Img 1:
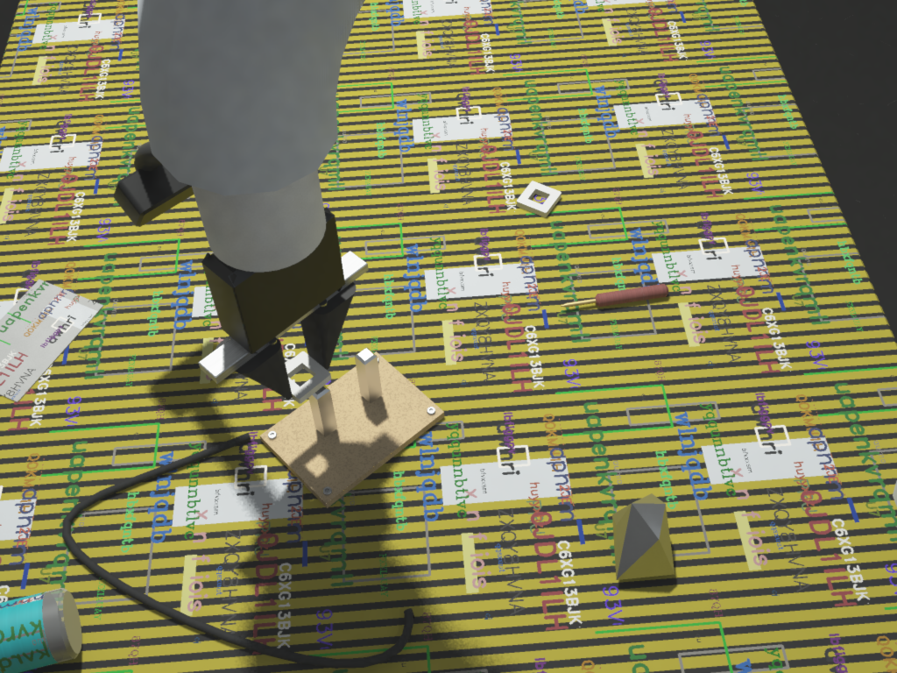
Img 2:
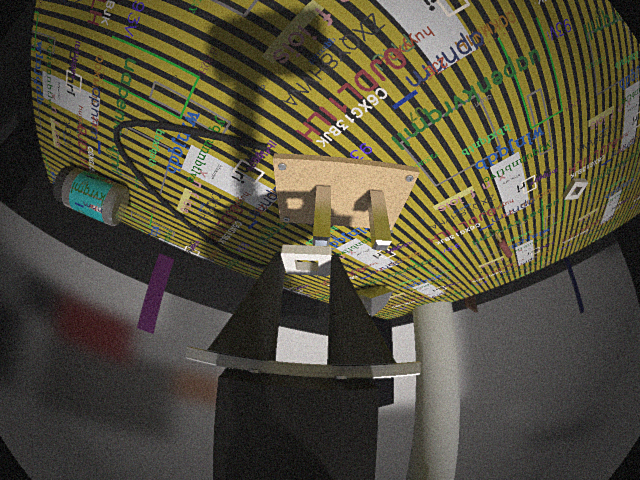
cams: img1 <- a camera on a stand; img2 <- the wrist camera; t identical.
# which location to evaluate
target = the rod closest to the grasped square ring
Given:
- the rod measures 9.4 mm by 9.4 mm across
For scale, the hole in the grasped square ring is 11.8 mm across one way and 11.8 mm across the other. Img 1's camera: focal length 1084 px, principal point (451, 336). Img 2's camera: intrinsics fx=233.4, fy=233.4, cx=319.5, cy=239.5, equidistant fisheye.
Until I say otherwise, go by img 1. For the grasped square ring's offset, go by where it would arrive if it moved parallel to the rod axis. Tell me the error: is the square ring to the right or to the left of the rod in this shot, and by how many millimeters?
To the left, 8 millimeters

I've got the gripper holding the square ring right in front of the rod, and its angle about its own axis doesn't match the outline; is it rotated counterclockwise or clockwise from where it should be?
It's rotated 3° counterclockwise from where it should be.
